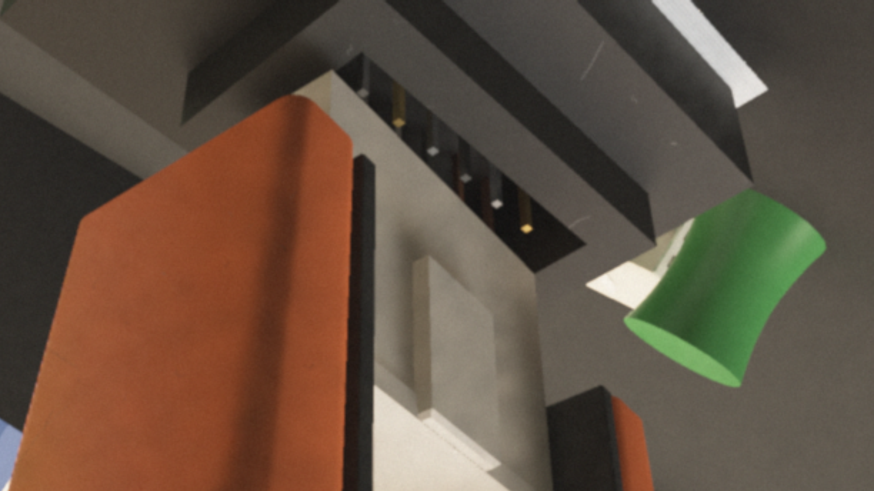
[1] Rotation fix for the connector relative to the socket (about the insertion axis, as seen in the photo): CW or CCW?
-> CCW

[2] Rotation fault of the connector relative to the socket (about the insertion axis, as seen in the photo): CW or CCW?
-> CW

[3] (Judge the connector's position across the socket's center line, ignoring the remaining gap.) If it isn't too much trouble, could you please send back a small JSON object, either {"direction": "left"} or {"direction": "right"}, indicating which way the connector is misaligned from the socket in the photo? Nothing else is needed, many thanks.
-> {"direction": "left"}
